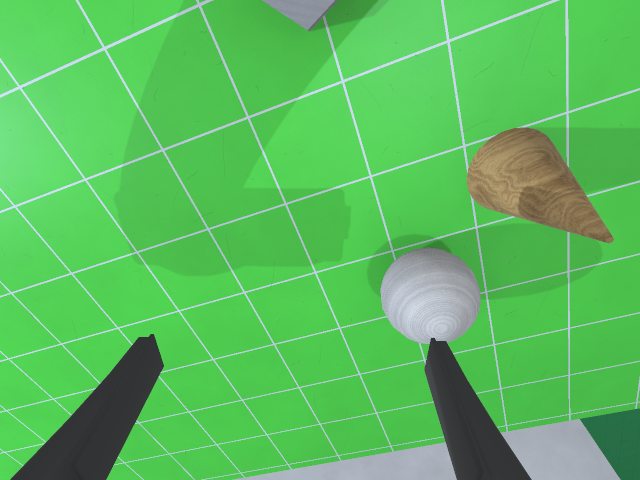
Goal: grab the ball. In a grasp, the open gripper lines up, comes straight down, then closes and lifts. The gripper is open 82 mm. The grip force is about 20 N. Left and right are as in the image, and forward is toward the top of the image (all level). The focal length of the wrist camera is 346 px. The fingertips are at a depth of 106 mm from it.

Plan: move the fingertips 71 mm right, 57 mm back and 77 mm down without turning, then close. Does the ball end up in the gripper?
Yes.

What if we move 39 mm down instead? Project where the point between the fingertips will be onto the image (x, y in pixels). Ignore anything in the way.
(301, 277)

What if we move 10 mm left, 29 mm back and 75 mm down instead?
(287, 281)

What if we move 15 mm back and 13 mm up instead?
(290, 422)

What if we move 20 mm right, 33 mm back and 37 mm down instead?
(348, 340)

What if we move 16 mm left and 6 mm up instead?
(236, 366)

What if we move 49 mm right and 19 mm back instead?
(443, 395)

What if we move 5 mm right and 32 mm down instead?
(314, 288)
